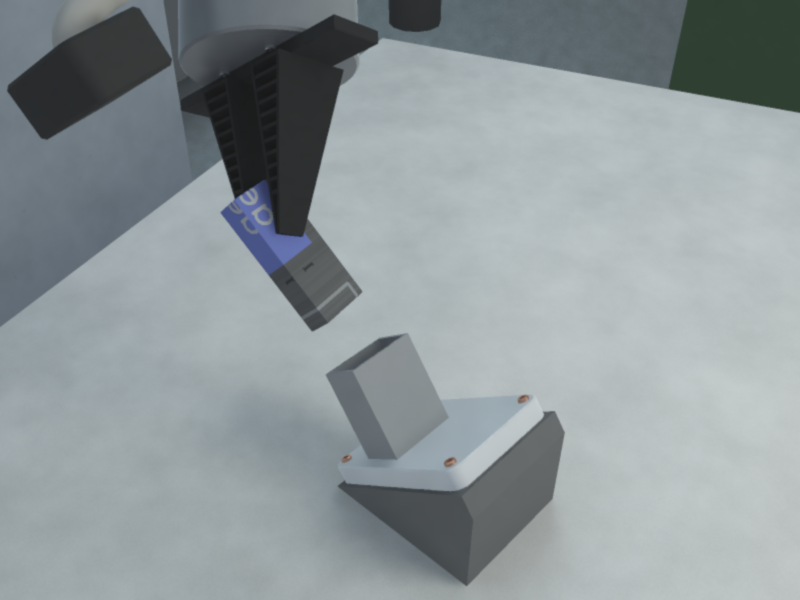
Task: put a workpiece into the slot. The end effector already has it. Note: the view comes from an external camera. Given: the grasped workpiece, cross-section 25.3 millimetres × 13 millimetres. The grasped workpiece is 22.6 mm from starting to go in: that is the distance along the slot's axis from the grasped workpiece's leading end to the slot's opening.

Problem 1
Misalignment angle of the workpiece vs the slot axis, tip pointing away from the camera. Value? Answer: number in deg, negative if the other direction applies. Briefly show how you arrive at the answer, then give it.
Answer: If it were straight, the workpiece would be seen about 81° from end-on
It's seen about 84° from end-on
Its back end leans 84 - 81 = 3° away from the camera, so its tip points toward the camera
Final answer: -3
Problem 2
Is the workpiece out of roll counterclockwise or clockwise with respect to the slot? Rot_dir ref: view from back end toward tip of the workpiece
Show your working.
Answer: Across its tip, its midline runs from (320, 327) to (354, 296)
Matched to the slot, that would run from (318, 328) to (356, 295)
So it's rolled about 7° counterclockwise
Final answer: counterclockwise
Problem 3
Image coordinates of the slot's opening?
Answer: (366, 353)
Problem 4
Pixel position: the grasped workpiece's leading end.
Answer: (337, 311)
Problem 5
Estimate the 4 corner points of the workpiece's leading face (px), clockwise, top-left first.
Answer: (312, 332), (346, 301), (363, 292), (328, 323)
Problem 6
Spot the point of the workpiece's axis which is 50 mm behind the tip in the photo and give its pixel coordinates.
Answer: (266, 218)
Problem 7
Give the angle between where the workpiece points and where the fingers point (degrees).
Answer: 37°
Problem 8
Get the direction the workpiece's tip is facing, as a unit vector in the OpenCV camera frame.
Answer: [0.59, 0.79, 0.14]
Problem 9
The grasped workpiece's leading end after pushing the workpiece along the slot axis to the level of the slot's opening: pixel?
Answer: (360, 357)
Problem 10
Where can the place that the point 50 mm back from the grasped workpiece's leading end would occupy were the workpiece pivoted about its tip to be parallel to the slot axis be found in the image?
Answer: (285, 207)
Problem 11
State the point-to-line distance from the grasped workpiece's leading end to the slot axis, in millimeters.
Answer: 3.7 mm
